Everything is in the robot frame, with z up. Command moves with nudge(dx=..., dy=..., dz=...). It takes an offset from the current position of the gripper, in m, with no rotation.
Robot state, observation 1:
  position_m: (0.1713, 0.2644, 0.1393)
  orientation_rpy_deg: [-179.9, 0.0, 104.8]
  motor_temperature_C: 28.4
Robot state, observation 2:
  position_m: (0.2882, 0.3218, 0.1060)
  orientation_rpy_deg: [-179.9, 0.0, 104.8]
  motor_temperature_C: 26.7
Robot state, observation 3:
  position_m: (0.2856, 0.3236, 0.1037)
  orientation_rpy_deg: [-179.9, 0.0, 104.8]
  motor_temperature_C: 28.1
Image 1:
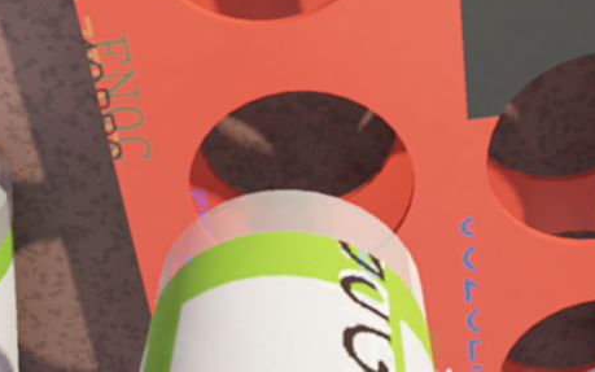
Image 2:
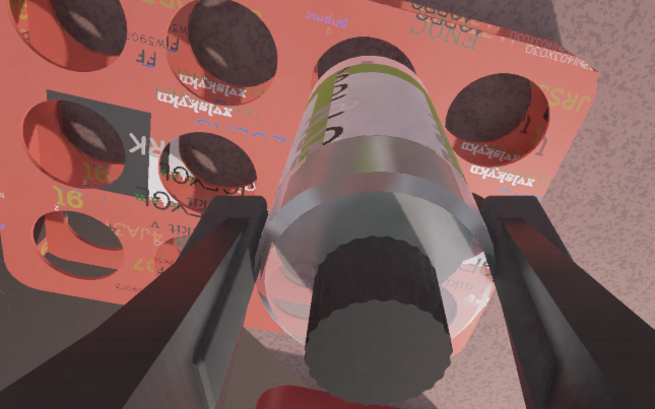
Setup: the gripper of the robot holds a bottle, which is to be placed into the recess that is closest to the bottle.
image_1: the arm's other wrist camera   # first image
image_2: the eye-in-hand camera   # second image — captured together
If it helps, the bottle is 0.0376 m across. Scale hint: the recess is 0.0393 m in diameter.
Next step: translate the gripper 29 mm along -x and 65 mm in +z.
nudge(dx=-0.0290, dy=0.0000, dz=0.0650)

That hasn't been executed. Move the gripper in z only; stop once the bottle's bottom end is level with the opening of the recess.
nudge(dx=0.0000, dy=0.0000, dz=-0.0260)

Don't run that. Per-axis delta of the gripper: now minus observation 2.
(-0.0026, 0.0018, -0.0023)
